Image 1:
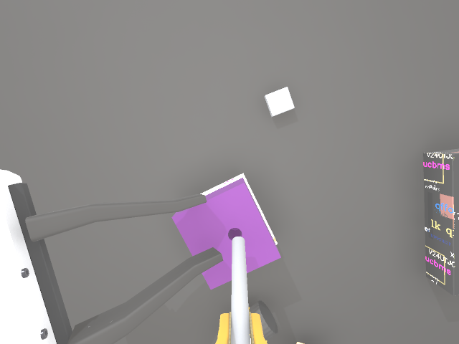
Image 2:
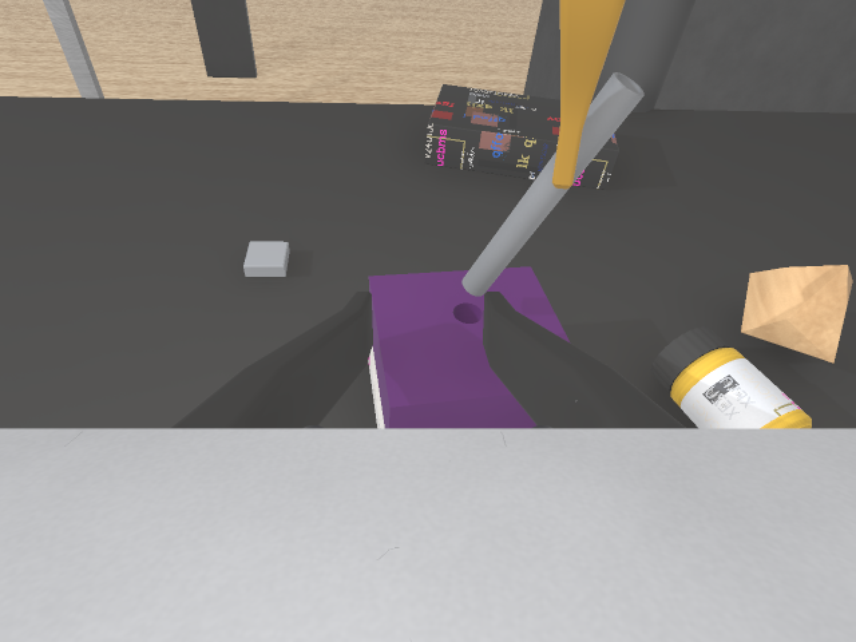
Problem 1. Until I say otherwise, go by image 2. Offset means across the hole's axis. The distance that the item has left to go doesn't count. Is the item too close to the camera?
No.
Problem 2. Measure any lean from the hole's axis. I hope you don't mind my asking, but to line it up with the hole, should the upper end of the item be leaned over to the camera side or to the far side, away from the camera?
Far side
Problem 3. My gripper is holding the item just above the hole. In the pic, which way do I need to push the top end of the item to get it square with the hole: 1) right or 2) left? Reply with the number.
2
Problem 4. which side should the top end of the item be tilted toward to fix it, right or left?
left
